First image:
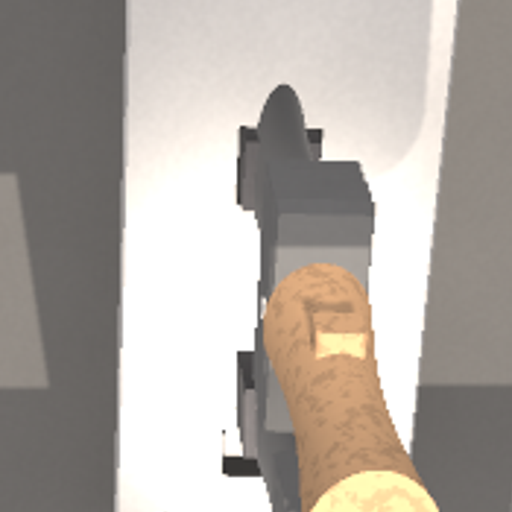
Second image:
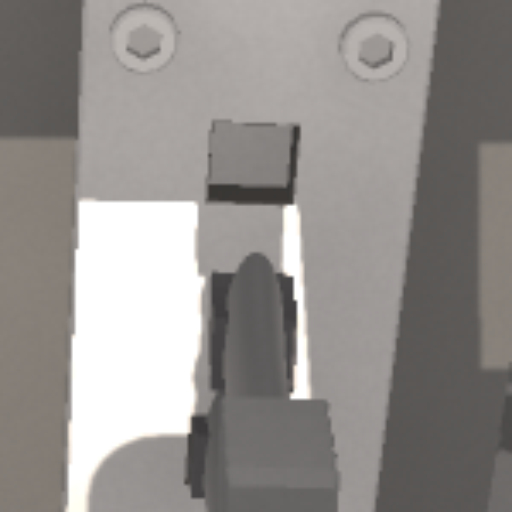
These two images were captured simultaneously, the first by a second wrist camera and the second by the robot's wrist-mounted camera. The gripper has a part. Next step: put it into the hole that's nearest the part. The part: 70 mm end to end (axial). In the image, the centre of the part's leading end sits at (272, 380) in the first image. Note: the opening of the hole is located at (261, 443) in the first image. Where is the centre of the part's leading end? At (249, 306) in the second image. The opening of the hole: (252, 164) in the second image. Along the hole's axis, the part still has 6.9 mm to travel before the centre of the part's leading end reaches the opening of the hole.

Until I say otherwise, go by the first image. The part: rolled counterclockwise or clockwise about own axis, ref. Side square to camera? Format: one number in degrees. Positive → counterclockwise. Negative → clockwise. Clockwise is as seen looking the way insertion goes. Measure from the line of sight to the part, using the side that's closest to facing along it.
-14
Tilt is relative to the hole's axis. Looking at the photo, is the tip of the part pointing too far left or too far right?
It's pointing too far left.
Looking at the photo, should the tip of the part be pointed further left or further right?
It should be pointed further right.
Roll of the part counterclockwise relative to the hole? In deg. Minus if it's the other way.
2
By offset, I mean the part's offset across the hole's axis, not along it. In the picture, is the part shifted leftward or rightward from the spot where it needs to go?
It's shifted rightward.
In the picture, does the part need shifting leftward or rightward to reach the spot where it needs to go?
It needs shifting leftward.
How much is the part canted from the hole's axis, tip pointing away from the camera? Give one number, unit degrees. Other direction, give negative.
1
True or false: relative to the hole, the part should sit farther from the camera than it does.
True
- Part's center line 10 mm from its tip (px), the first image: (285, 430)
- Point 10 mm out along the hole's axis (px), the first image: (268, 494)
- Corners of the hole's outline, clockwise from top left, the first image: (226, 410), (300, 411), (295, 475), (222, 474)
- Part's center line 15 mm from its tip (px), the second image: (257, 395)
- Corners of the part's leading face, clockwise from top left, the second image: (210, 270), (292, 272), (287, 342), (208, 340)
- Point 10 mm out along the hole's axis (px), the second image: (262, 210)
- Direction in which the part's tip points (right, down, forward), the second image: [0.06, -0.41, 0.91]
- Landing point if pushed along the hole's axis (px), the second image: (243, 272)
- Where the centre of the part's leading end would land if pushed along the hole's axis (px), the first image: (266, 349)
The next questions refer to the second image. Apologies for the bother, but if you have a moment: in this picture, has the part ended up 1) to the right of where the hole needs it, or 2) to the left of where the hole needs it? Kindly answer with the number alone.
2
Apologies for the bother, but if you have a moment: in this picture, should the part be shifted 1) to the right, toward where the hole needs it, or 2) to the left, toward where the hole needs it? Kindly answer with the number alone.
1
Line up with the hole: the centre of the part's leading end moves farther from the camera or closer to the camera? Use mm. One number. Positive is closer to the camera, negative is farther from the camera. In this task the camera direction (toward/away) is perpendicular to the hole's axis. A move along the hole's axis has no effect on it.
11
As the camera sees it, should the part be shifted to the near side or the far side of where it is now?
the near side
